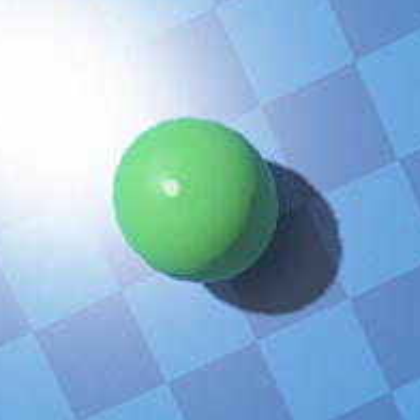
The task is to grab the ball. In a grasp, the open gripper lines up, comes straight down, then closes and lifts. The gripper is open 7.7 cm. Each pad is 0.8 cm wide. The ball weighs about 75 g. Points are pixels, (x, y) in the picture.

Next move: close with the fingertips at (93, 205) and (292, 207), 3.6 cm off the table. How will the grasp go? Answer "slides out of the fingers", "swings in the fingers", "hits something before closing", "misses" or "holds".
holds
